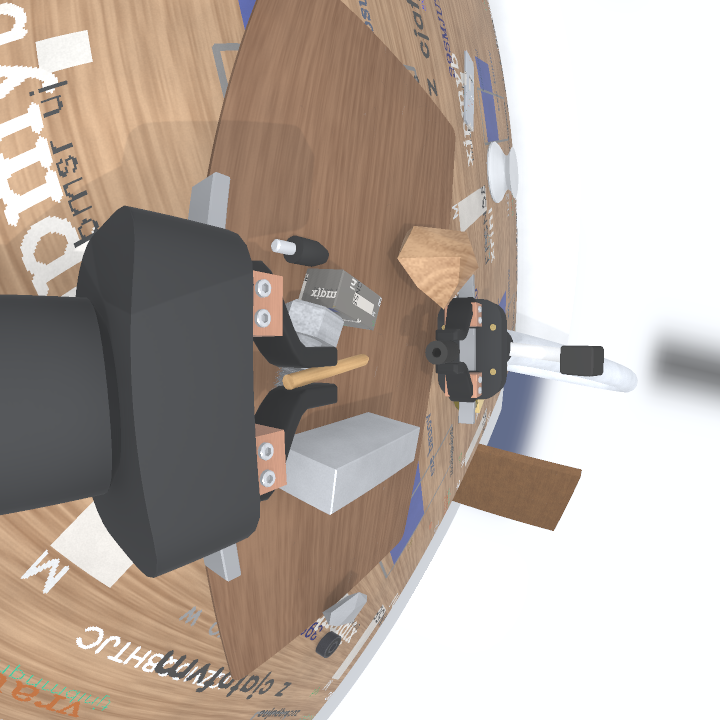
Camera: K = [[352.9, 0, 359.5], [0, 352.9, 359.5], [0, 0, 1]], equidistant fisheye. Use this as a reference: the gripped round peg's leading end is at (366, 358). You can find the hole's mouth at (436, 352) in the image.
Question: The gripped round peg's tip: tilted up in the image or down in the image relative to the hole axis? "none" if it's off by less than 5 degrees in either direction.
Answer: up

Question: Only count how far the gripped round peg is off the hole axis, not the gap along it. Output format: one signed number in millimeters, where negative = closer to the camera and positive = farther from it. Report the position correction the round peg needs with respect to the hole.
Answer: -7.4

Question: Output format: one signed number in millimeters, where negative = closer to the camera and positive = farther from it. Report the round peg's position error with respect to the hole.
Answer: 7.4

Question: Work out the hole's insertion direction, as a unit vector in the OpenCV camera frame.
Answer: [0.54, -0.06, 0.84]

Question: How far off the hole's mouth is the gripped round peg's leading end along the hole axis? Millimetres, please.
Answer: 68.0 mm

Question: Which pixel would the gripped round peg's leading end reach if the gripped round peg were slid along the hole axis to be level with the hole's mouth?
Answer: (425, 352)
